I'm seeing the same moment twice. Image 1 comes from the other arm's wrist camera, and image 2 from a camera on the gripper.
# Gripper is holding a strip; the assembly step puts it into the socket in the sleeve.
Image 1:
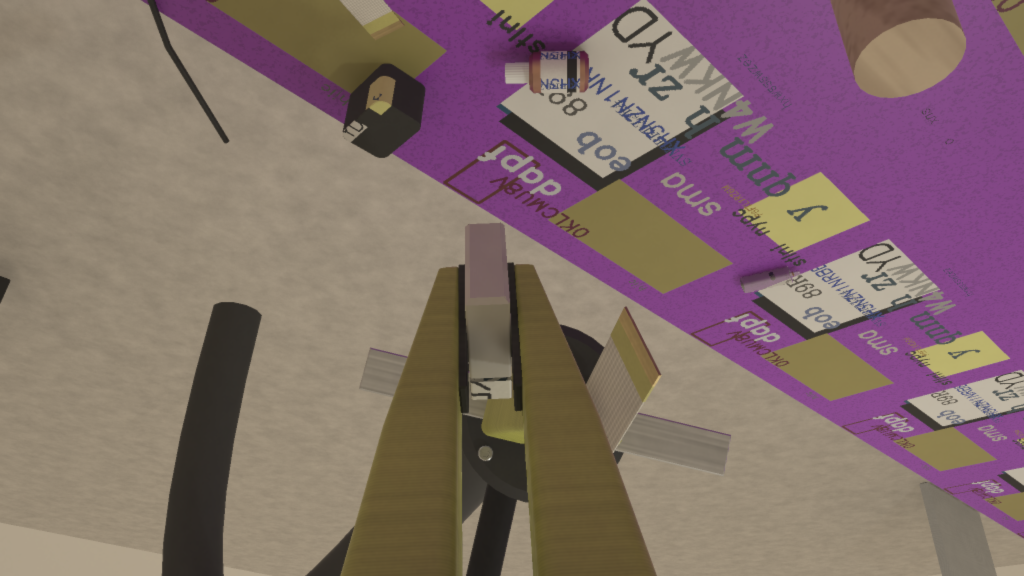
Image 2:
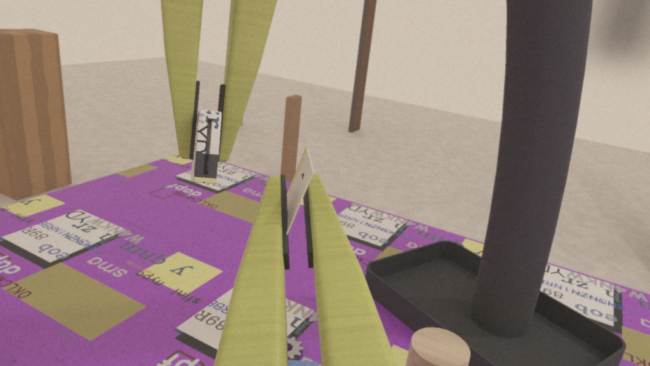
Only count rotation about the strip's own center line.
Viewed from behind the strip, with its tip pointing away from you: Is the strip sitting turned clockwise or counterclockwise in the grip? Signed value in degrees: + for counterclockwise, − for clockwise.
-25.8
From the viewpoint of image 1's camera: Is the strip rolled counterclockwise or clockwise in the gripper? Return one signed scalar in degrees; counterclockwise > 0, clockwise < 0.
25.8
